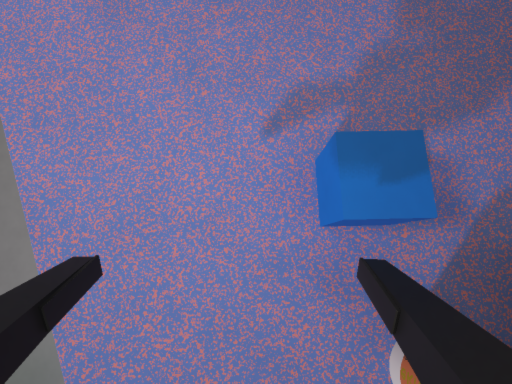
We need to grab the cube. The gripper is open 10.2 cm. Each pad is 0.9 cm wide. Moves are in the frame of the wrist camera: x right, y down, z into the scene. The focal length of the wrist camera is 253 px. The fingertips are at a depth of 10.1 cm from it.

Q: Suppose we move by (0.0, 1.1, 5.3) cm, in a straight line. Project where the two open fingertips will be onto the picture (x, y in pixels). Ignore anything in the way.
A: (154, 258) and (322, 259)

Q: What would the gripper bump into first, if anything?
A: Nothing

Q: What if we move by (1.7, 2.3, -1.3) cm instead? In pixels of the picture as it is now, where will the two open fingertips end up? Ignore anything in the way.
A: (126, 341) and (422, 344)

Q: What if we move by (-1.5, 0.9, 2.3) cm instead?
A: (99, 270) and (307, 272)

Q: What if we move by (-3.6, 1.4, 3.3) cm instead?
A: (71, 272) and (264, 274)

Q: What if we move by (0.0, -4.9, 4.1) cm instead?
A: (145, 156) and (328, 158)

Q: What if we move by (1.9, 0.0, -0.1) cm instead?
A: (148, 265) and (407, 267)

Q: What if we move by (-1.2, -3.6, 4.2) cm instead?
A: (126, 178) and (306, 180)

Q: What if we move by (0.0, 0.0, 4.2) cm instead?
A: (146, 243) and (326, 244)

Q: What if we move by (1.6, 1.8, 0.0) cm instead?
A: (141, 308) and (397, 310)
